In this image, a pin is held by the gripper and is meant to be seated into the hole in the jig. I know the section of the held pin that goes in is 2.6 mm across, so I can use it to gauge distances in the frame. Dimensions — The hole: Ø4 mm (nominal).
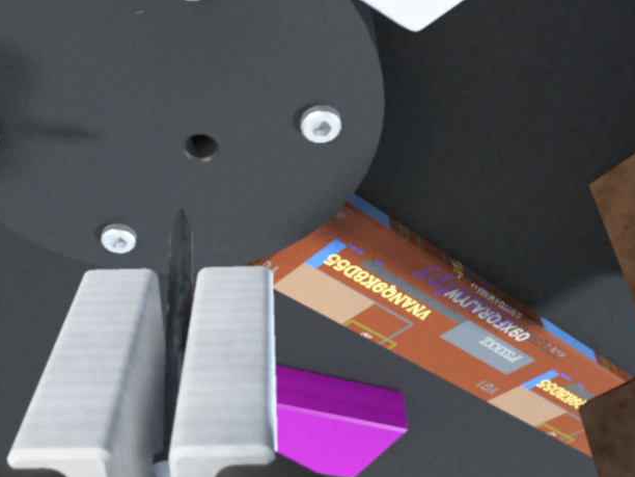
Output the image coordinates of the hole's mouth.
(200, 148)
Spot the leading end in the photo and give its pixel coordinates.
(181, 209)
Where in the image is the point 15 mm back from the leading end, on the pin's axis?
(179, 312)
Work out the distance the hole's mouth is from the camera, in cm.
10.0 cm
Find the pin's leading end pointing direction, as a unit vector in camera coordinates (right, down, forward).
[-0.05, -0.77, 0.63]
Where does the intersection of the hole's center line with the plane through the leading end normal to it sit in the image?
(196, 212)
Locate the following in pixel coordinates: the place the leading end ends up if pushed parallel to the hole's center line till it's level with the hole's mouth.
(187, 145)
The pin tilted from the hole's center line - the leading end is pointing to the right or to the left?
left
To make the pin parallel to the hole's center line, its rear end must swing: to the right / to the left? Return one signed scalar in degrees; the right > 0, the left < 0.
-3
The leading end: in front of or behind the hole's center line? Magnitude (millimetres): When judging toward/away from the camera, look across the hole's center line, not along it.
in front, 0.3 mm
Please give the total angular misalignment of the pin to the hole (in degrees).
3°
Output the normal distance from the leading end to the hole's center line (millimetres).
1.8 mm
